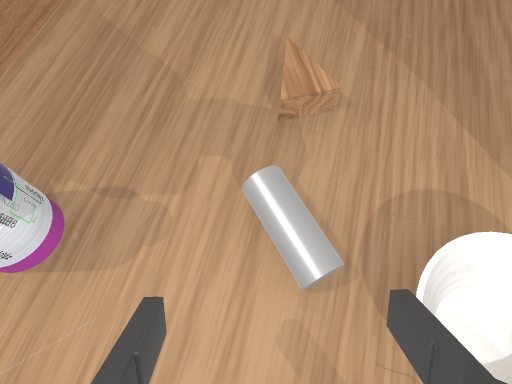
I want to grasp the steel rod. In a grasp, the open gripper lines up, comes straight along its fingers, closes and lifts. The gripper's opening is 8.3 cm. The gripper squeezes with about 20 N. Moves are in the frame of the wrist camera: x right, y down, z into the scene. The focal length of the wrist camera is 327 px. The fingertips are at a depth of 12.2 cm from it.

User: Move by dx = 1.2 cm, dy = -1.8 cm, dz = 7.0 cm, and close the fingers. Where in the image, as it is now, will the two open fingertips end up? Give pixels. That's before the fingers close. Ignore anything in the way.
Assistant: (219, 238) and (360, 234)

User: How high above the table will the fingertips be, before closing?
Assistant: 2.9 cm

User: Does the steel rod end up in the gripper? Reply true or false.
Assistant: false

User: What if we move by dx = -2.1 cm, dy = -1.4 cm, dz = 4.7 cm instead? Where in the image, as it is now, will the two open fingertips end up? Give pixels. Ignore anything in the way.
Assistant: (148, 253) and (310, 249)
